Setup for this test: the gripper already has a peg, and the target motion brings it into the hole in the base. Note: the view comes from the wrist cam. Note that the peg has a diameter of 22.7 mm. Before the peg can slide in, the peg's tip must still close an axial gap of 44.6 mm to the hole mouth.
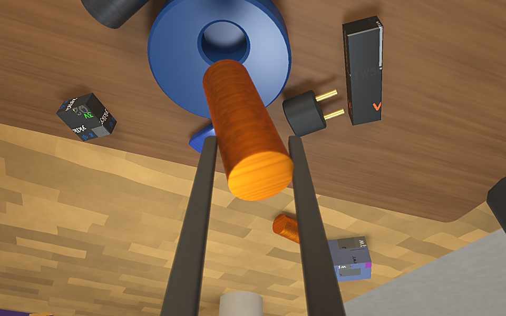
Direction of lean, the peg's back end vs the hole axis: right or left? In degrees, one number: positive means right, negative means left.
13
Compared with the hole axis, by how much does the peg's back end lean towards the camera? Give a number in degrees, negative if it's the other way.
6
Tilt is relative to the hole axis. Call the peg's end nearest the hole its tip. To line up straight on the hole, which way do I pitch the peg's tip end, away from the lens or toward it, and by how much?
Toward the lens, 6°
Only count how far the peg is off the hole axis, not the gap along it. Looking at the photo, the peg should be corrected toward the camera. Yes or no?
No
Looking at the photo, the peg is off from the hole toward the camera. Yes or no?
Yes
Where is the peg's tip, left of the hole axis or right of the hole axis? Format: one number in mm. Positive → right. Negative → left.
3.4
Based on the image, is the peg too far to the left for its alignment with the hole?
No
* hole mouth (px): [223, 46]
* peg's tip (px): [226, 81]
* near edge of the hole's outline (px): [226, 23]
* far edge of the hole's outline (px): [221, 66]
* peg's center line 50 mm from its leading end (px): [250, 148]
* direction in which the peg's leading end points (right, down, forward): [-0.24, -0.66, 0.71]
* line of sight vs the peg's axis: 30°
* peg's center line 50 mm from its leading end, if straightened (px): [218, 157]
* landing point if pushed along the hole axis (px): [230, 38]
